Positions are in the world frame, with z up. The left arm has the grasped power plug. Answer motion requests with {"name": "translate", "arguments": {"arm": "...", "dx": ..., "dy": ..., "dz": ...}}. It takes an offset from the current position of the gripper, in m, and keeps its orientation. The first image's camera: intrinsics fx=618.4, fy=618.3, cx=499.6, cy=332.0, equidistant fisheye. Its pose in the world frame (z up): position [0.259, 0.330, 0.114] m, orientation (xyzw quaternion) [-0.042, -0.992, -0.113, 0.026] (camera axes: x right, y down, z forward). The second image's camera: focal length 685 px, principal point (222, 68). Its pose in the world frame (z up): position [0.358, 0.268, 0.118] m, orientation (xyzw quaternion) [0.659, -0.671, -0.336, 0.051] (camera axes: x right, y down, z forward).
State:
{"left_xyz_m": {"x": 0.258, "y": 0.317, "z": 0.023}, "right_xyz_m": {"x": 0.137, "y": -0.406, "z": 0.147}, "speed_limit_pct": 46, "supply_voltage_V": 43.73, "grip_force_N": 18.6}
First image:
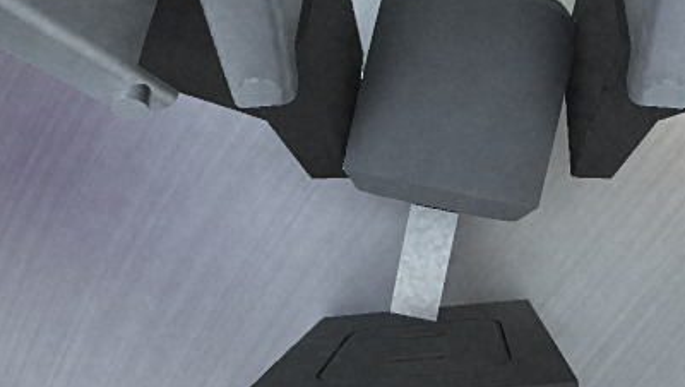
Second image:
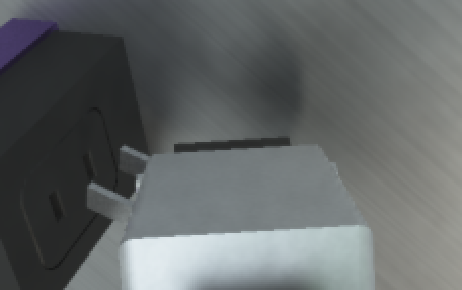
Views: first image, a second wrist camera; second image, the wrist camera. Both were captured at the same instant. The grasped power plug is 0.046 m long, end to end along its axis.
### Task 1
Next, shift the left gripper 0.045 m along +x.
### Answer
{"name": "translate", "arguments": {"arm": "left", "dx": 0.045, "dy": 0.000, "dz": 0.000}}

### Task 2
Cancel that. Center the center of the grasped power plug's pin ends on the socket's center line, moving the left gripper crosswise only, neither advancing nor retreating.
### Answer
{"name": "translate", "arguments": {"arm": "left", "dx": 0.000, "dy": 0.000, "dz": 0.005}}
